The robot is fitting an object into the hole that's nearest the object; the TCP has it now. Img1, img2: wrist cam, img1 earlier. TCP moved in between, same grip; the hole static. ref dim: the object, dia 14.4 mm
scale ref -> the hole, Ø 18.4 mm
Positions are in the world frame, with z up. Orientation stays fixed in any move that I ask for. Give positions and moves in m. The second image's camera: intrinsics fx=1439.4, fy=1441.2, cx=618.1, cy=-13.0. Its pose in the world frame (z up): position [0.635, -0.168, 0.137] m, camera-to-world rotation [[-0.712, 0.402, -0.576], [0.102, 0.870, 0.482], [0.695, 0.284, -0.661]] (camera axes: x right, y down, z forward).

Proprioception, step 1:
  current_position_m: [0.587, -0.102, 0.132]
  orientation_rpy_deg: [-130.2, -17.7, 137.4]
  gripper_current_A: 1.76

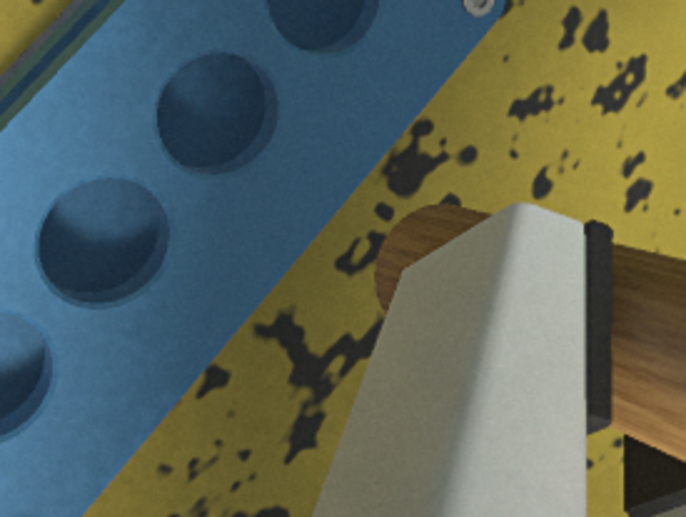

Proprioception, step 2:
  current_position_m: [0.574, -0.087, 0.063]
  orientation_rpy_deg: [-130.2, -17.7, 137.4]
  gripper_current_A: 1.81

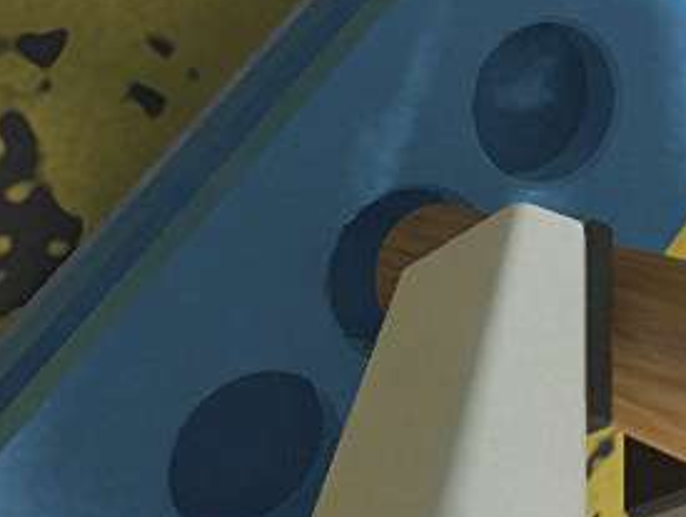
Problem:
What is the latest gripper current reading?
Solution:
1.81 A
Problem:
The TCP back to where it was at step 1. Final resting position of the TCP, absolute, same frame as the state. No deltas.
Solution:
[0.587, -0.102, 0.132]
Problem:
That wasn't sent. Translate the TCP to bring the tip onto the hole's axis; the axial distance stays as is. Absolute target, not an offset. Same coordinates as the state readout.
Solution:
[0.576, -0.087, 0.063]
